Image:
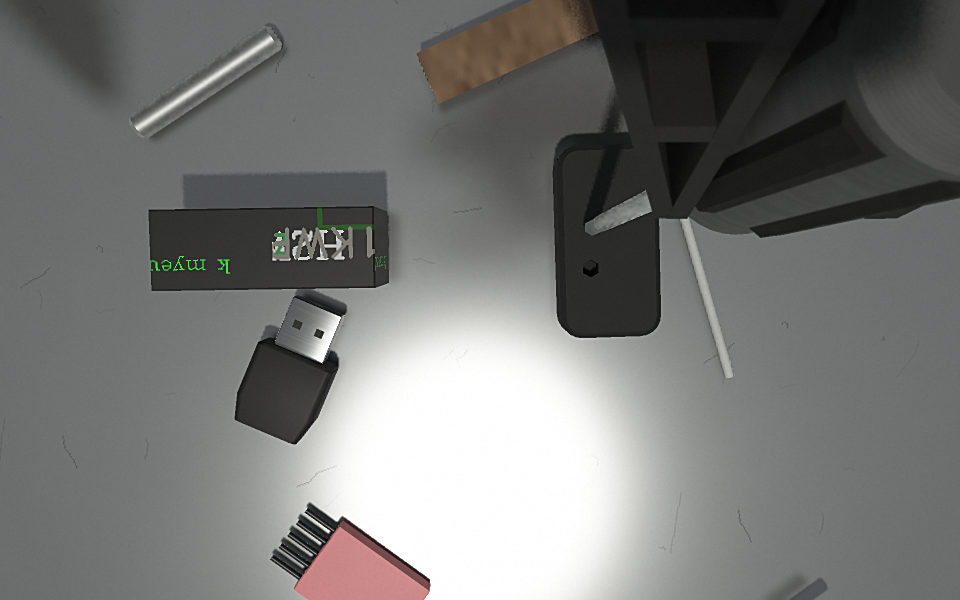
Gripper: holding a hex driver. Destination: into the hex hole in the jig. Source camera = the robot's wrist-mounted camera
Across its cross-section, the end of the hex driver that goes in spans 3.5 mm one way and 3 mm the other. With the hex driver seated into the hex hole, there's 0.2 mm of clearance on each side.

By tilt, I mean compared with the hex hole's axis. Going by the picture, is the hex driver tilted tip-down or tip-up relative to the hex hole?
tip-down

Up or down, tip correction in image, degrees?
Up 4°

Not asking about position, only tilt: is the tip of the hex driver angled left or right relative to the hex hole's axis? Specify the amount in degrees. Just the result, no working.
Left, 5°

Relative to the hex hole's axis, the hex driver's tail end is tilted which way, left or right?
Right

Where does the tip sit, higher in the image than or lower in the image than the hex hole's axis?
Higher

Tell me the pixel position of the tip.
(591, 227)

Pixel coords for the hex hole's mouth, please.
(590, 268)

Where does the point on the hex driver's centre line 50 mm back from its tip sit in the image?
(660, 195)

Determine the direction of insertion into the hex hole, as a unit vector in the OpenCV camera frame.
[0.01, -0.06, 1.00]

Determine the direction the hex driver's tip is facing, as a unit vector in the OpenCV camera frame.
[-0.08, 0.01, 1.00]

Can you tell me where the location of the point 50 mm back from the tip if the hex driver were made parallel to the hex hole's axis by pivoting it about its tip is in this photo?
(633, 219)

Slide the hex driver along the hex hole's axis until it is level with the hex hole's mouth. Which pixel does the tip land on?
(589, 228)
